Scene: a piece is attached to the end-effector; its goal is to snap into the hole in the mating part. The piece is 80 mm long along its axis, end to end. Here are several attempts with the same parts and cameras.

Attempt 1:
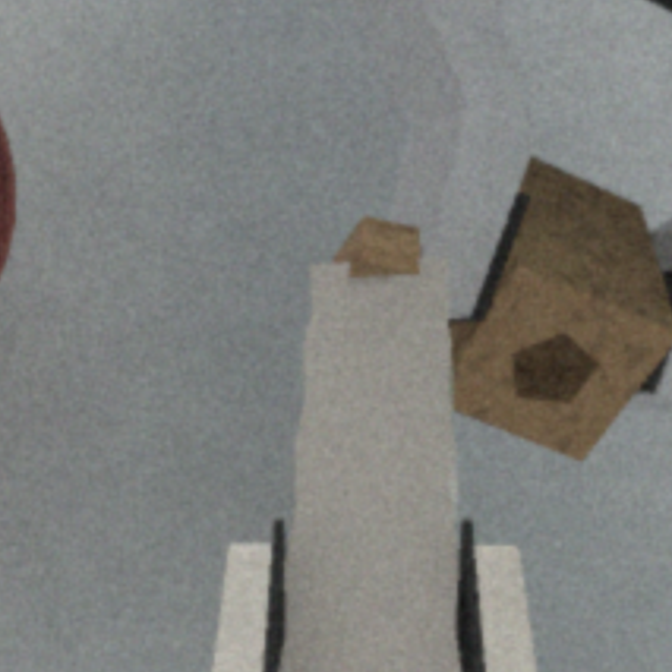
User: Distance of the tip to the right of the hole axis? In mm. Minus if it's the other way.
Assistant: -18.6
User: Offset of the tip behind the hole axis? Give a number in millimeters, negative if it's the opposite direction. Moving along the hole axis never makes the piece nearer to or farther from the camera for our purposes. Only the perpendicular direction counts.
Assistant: -21.3
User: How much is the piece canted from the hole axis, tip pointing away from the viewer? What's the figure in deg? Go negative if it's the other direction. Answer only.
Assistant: -1
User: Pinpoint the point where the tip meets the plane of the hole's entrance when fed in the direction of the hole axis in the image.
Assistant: [380, 243]

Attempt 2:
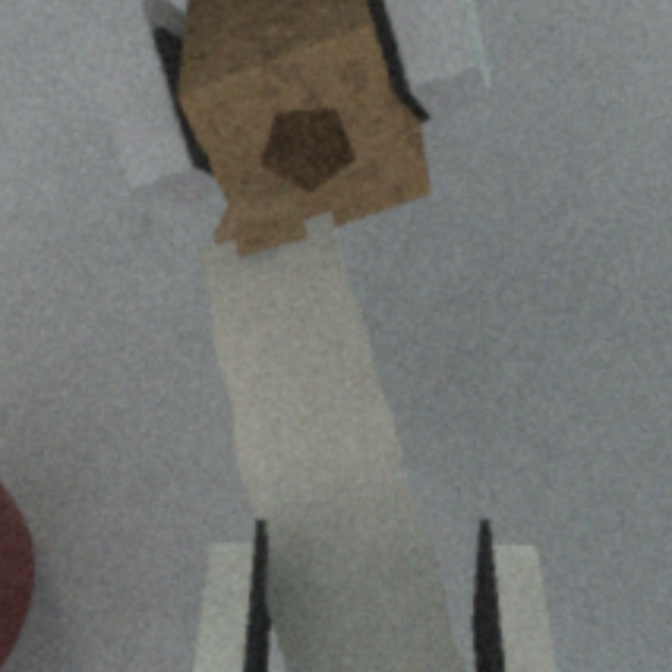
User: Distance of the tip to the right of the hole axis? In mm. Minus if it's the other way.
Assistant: -5.4
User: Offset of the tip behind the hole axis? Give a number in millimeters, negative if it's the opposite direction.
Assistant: +5.2
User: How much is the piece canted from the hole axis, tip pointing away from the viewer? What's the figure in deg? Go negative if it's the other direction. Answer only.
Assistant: -6
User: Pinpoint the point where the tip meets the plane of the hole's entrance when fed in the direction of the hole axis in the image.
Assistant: [261, 189]

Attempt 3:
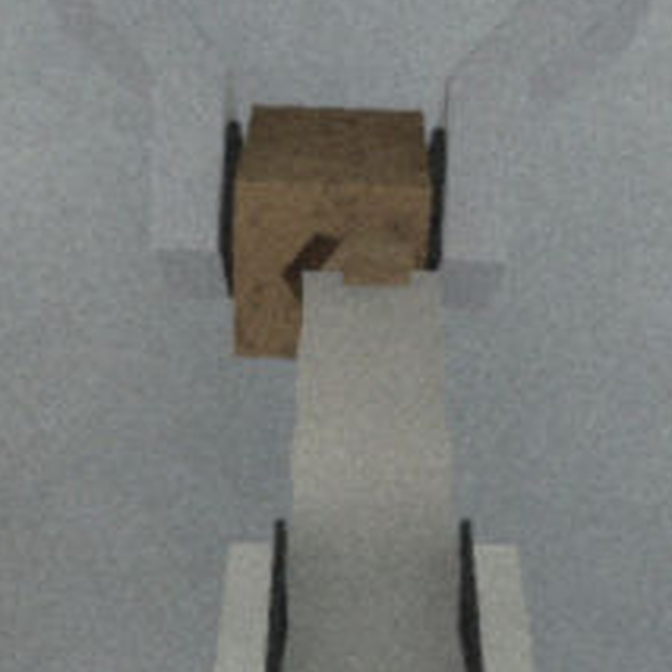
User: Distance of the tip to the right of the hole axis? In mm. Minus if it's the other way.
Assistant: +4.8
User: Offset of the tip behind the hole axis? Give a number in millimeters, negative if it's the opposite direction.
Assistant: -2.2
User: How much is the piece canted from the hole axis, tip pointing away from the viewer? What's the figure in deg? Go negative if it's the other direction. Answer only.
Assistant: -9
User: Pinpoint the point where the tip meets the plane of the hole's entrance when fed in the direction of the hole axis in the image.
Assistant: [370, 260]

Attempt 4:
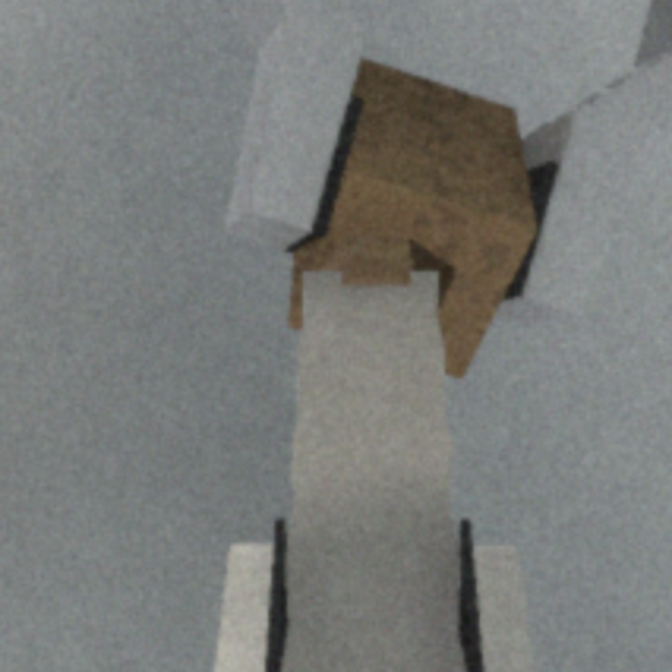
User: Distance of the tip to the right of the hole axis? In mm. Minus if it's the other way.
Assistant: -4.5
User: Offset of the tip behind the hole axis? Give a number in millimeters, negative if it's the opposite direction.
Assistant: -2.6
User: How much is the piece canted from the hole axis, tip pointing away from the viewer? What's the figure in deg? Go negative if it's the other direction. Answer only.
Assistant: 0
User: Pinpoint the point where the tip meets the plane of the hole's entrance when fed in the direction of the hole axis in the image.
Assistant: [370, 264]

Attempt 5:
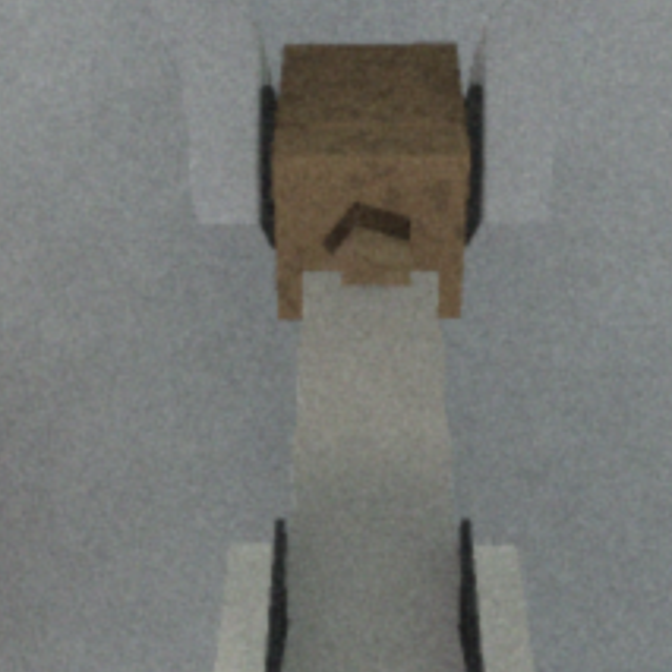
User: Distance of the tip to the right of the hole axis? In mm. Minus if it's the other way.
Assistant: 0.0
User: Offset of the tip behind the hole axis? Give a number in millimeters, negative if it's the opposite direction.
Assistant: 0.0
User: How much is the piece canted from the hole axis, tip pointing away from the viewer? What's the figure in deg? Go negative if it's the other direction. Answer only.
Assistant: 0
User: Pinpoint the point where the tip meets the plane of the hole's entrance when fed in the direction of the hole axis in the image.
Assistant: [369, 242]

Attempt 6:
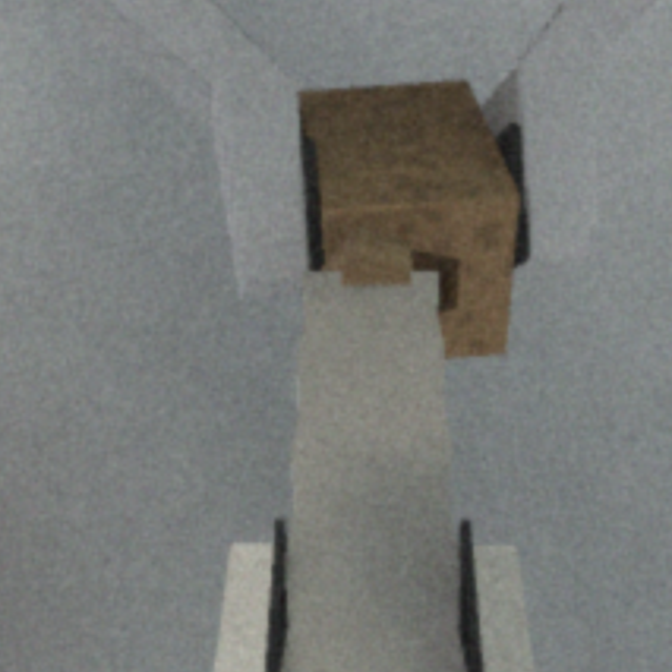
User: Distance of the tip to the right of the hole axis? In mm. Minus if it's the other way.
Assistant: -4.9
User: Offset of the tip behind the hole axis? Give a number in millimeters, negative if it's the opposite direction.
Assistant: -6.1
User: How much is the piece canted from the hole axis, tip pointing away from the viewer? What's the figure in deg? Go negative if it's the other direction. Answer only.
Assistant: +2
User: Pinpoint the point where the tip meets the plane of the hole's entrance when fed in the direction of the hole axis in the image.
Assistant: [367, 257]
